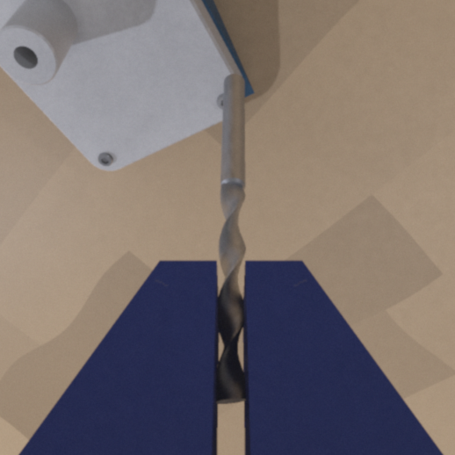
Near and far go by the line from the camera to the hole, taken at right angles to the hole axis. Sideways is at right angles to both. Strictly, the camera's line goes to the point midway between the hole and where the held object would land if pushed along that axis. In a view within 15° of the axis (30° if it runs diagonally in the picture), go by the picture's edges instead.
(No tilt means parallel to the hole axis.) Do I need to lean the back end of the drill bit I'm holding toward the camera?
Yes.
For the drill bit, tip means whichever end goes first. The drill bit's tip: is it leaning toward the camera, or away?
toward
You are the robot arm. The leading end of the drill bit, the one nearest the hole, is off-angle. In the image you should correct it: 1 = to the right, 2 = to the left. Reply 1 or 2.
1
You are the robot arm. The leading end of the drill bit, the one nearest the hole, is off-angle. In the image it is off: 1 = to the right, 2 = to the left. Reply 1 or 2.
2
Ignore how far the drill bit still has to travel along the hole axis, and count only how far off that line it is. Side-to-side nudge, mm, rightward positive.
-40.2 mm
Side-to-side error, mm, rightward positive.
40.2 mm
